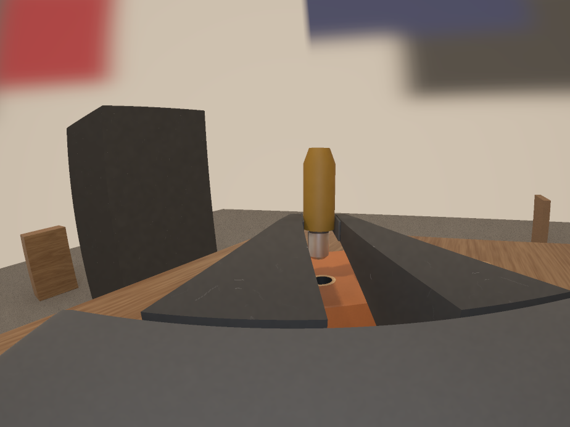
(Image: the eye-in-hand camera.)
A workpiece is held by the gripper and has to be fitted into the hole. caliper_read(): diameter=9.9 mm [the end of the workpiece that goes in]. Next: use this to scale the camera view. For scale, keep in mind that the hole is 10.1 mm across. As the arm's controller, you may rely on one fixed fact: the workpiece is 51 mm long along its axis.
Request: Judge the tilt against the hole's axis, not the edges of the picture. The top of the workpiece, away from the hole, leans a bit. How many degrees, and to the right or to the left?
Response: 3.7° to the right

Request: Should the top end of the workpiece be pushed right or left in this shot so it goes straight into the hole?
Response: Left.

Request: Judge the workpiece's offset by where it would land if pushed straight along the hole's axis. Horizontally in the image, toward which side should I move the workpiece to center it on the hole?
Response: The right.

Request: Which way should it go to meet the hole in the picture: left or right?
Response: Right

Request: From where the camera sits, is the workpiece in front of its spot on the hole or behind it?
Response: behind

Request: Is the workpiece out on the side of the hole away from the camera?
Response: Yes

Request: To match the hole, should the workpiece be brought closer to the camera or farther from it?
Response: Closer
